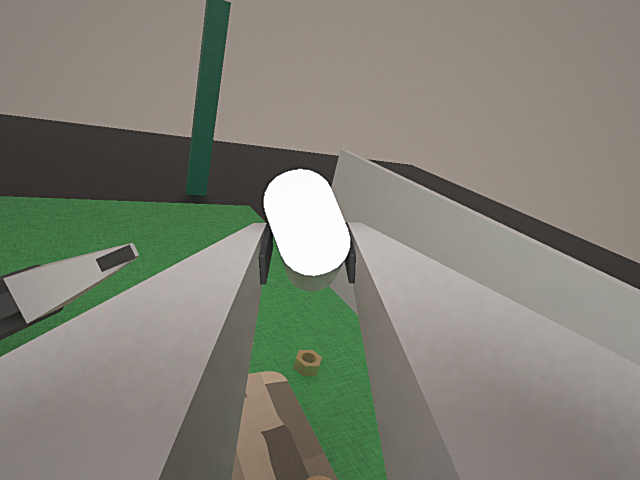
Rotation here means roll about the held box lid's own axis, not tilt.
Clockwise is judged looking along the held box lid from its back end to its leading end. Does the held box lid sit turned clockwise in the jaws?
no
